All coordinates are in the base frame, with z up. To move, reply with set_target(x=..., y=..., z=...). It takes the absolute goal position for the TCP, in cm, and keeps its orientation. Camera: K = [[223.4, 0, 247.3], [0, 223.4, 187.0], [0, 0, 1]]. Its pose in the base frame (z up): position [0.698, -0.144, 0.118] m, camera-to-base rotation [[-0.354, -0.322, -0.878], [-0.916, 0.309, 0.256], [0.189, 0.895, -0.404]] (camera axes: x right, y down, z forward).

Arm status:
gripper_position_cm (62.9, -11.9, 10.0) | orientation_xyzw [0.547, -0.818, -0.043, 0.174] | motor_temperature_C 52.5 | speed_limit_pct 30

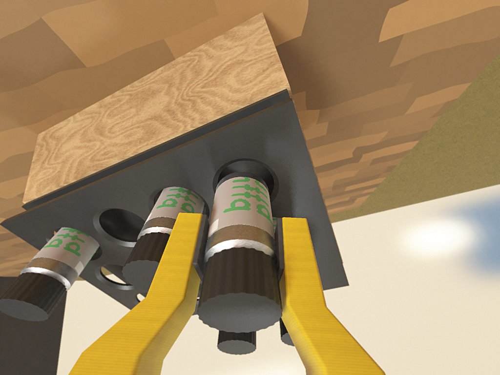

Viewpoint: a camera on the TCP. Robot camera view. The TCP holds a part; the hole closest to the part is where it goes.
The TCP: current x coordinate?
62.9
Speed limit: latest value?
30%
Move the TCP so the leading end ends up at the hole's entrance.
set_target(x=62.4, y=-11.9, z=9.7)
